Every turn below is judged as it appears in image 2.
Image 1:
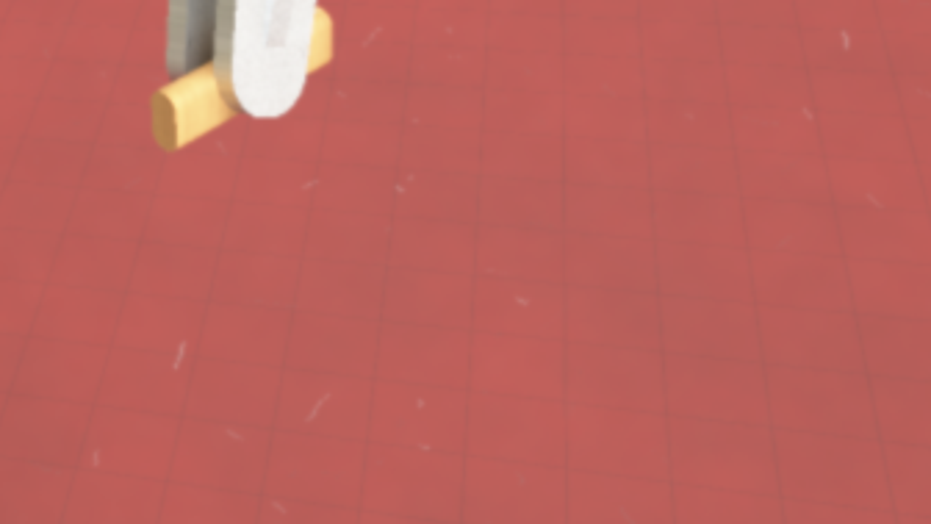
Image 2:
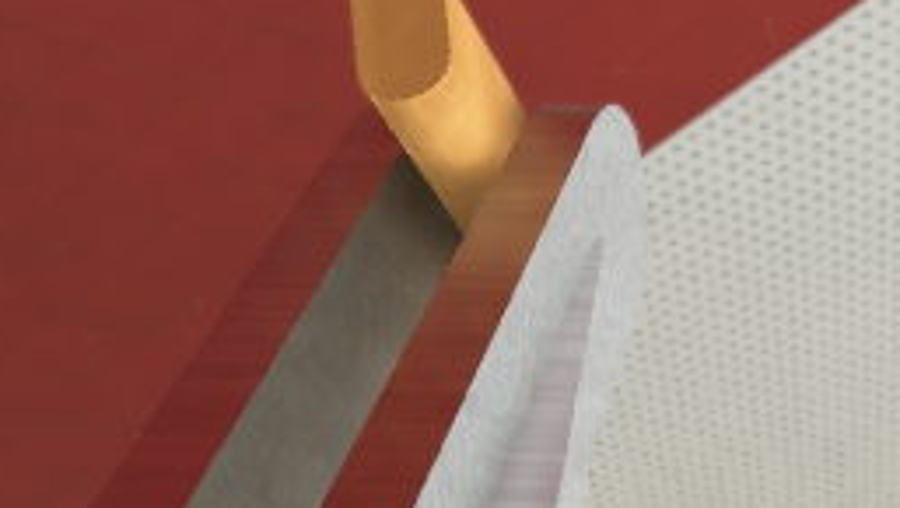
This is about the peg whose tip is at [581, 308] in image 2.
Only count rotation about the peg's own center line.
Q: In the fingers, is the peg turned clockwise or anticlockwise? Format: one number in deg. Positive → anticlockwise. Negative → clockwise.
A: 16

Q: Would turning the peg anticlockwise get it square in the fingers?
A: no
